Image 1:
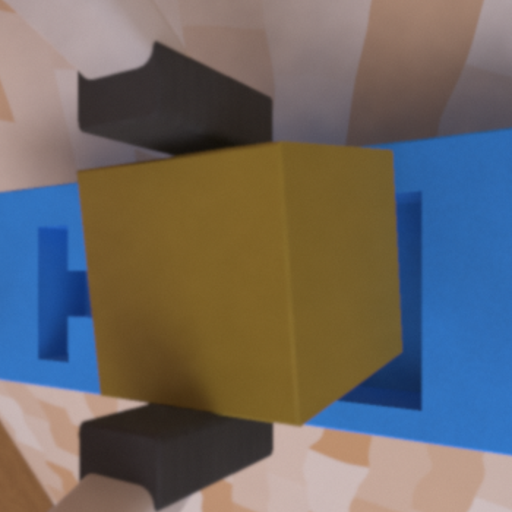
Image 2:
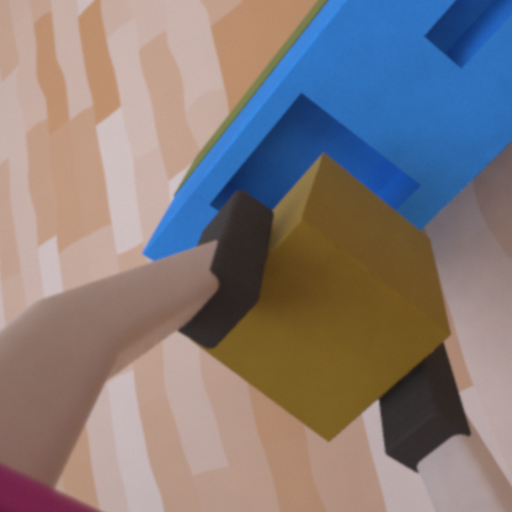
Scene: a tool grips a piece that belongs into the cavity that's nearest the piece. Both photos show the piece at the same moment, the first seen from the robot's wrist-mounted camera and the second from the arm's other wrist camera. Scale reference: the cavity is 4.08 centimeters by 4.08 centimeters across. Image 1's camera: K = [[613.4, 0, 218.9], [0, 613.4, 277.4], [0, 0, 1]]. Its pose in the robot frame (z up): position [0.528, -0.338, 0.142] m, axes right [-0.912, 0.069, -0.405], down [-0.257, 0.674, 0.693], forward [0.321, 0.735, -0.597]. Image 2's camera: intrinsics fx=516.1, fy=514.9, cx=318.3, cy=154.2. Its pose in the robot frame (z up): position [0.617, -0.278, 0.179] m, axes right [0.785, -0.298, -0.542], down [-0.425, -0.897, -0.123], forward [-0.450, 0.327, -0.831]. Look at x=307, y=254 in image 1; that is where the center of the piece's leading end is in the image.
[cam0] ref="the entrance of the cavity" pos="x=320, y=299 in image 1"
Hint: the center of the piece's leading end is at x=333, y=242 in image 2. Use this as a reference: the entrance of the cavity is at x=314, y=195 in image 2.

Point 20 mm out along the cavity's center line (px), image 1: x=272, y=302
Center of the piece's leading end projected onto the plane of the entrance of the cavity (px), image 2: x=332, y=219
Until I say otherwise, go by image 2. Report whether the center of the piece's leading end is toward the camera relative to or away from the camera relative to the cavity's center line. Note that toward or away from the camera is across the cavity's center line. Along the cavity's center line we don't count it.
Away
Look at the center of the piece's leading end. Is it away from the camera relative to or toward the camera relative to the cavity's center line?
Away
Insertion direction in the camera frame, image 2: [0.01, -0.38, 0.92]
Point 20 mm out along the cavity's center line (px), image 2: x=312, y=234
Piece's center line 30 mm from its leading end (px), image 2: x=321, y=310
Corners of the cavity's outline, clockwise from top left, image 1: x=236, y=205, x=421, y=191, x=421, y=411, x=236, y=388
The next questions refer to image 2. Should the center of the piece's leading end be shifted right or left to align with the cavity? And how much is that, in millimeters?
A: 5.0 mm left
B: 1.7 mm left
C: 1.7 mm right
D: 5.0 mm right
A
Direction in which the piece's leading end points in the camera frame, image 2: [0.11, -0.29, 0.95]
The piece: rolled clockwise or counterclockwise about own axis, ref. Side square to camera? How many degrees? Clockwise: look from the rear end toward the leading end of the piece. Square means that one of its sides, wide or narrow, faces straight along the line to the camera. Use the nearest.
Clockwise, 31°
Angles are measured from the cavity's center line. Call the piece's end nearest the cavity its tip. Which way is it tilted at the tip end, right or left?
right
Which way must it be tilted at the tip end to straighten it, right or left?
left
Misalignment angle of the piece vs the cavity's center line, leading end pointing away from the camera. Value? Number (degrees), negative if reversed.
6
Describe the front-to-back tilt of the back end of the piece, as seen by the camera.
Leaning toward the camera
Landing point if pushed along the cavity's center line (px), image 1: x=332, y=256
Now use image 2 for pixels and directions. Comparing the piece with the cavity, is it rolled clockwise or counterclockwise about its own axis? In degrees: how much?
0°
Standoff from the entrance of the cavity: 11.6 mm
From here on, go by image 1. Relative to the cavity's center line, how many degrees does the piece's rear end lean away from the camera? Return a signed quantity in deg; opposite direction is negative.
1
